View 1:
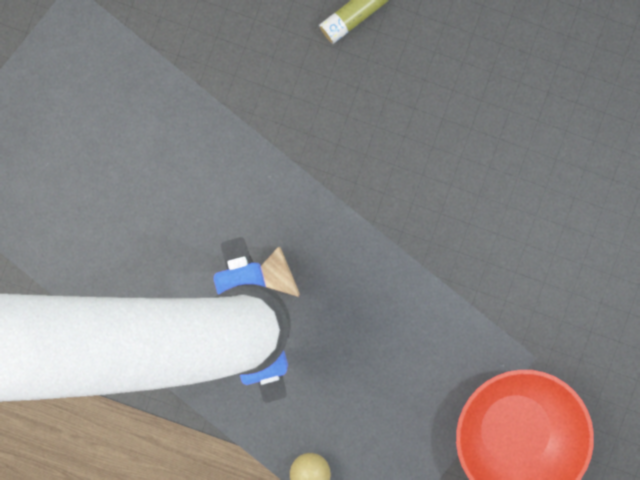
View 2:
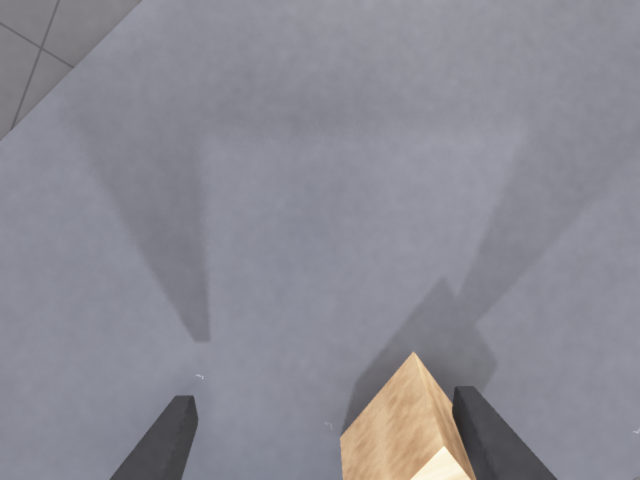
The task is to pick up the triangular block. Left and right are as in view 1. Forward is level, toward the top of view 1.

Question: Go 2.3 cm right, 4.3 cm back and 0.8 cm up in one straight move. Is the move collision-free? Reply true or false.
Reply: false
